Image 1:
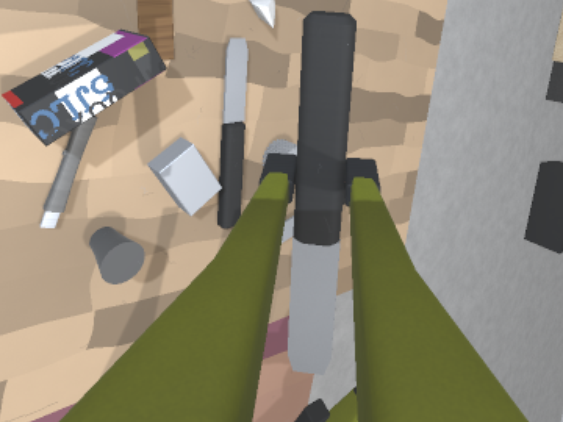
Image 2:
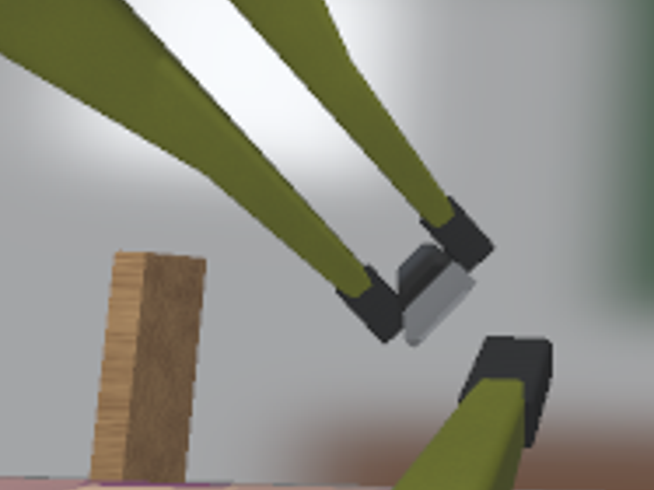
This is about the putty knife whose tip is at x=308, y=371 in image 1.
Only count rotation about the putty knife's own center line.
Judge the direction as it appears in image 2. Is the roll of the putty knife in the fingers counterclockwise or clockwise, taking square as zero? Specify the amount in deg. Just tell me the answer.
counterclockwise, 5 deg

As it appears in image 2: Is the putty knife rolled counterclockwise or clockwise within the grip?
counterclockwise
